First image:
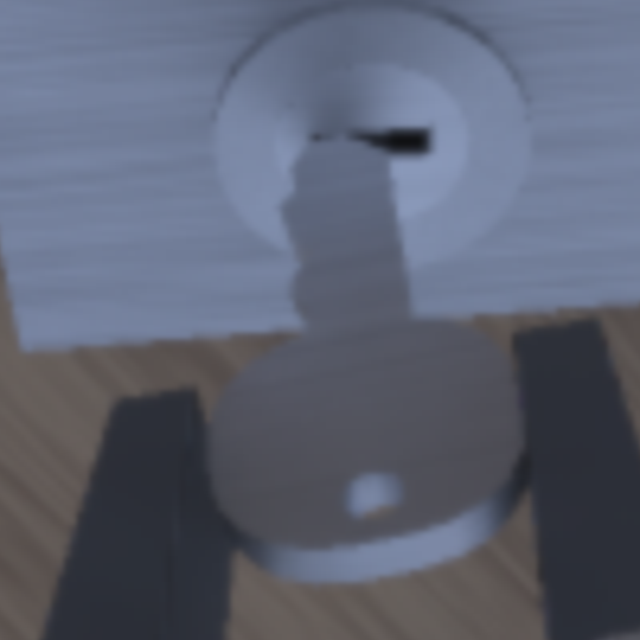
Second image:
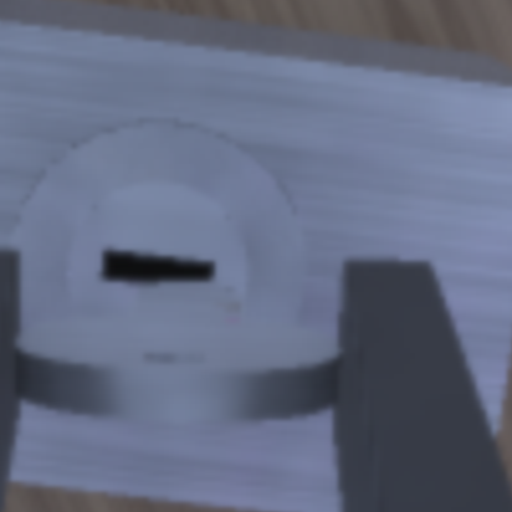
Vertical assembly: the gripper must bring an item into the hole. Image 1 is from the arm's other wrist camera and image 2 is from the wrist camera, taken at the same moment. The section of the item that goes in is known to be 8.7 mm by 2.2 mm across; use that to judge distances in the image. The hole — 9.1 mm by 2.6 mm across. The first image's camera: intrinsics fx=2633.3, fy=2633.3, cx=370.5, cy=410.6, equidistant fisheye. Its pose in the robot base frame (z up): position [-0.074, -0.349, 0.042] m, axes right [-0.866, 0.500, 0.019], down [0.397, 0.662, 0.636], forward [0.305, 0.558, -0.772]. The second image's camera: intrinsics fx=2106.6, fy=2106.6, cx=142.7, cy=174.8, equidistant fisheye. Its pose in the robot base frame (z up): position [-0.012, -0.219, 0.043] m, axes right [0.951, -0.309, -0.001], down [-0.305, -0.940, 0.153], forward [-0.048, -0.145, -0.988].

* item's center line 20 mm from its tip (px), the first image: (351, 321)
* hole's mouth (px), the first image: (372, 144)
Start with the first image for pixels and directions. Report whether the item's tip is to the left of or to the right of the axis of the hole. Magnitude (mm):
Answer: 3 mm left
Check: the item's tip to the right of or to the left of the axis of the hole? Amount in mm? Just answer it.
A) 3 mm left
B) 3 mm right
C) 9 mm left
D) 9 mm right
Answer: A
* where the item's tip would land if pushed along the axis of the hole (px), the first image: (327, 135)
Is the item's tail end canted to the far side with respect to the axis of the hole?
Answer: yes
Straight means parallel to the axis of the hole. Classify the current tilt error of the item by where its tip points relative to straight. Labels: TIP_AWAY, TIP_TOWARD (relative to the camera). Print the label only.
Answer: TIP_TOWARD
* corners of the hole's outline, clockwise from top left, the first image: (311, 135), (431, 125), (433, 154), (314, 163)
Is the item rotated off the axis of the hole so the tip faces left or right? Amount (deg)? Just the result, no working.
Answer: 4.3° left
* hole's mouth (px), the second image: (157, 270)
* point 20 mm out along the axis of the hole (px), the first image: (378, 303)
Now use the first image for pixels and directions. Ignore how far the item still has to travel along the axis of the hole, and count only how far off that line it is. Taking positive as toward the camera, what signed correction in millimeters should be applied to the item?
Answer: -1 mm
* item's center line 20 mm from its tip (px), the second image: (186, 334)
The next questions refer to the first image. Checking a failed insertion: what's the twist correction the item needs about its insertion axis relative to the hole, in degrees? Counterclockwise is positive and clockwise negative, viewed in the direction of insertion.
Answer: -5.8°
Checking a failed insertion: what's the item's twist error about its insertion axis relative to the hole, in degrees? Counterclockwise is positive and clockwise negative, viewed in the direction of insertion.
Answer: 5.8°
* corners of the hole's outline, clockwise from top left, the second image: (104, 248), (215, 261), (211, 293), (100, 279)
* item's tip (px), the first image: (328, 149)
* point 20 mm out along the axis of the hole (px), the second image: (159, 325)
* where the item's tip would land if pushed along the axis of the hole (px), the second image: (196, 289)
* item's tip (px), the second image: (196, 294)
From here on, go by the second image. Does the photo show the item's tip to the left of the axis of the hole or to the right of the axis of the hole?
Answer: right
